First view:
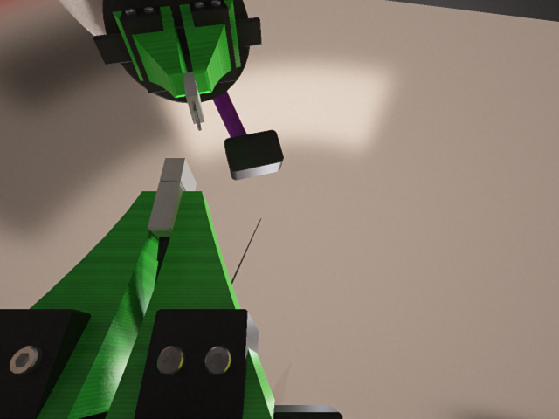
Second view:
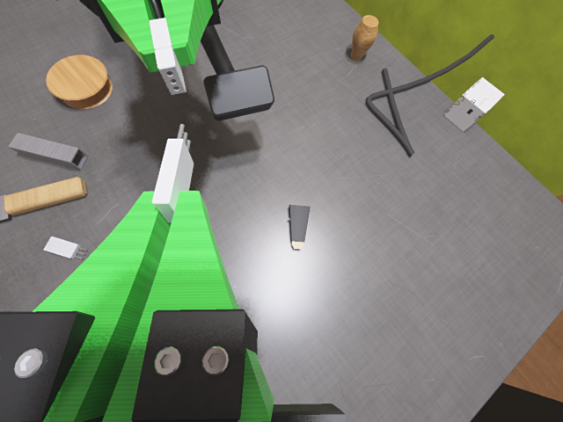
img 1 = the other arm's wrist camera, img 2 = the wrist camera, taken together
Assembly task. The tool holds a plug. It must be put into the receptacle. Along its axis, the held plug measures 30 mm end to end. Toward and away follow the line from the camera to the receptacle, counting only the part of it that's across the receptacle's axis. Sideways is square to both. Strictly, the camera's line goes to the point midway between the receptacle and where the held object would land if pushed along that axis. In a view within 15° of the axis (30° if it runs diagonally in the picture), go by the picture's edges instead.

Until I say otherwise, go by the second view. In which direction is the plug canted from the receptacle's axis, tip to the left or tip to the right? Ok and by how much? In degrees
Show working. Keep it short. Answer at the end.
Tip at [185, 133]
30 mm back along its center line: [168, 212]
If it were straight, that would be at [202, 217]
The difference has a component of 31.8 px to the left
At about 3.67 px/mm, that's 31.8 / 3.67 = 8.7 mm
Its tail end leans asin(8.7 / 30) = 17° that way, so its tip points to the right
So: right, 17°

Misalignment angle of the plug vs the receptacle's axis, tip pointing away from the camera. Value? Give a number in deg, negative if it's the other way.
8

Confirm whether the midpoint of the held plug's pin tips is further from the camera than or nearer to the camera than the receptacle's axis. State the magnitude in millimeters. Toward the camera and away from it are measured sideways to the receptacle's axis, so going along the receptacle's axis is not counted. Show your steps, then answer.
The second view: tip at [185, 133], receptacle at [173, 81]
The first view: tip at [197, 121], receptacle at [182, 170]
Let g be the gap along the axis, d the offset away from the second view's camera, and s the offset to the right in the second view
s ≈ 0.6 mm
In the second view it looks 15.7 mm out along the axis: 0.7 g + 0.72 d = 15.7
In the first view it looks 1.7 mm across the axis (right is positive): -0.55 d + 0.84 s = 1.7
Solving: g = 24.7 mm, d = -2.2 mm
So: nearer, 2.2 mm
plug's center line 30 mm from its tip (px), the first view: [191, 85]
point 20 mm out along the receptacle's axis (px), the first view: [191, 125]
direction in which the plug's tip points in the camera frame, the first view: [0.27, 0.73, -0.63]
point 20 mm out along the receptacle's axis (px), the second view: [182, 126]
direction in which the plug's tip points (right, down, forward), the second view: [-0.01, -0.87, 0.49]
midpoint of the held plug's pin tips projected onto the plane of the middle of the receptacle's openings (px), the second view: [173, 76]
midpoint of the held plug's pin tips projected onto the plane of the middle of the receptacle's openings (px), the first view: [186, 174]

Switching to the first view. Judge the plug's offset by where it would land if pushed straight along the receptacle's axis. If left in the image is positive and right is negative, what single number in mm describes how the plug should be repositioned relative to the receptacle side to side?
+1.7 mm

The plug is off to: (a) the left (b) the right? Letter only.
b

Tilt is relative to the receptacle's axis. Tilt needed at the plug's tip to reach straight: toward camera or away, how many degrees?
Away, 16°

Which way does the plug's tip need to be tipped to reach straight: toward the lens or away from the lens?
Away from the lens, by 16°.
